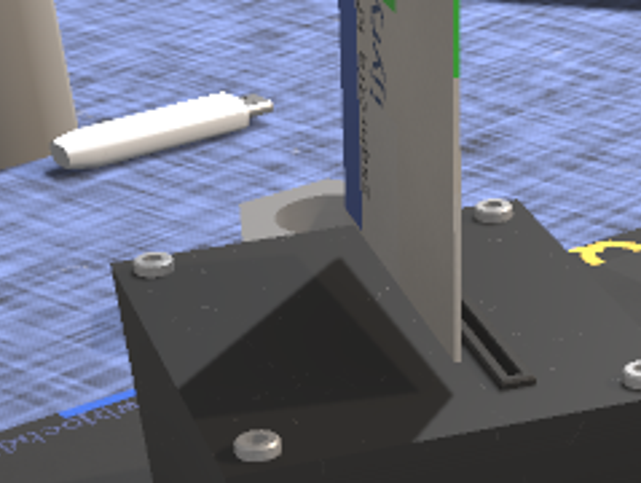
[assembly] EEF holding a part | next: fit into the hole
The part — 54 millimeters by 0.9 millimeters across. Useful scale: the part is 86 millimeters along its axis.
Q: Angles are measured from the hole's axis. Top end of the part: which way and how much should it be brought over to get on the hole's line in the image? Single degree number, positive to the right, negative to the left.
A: -5°
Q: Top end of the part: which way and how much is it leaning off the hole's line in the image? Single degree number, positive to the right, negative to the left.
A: 5°
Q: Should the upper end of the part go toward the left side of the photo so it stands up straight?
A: Yes
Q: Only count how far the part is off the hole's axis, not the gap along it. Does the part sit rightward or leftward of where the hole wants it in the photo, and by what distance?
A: Leftward, 7.2 mm
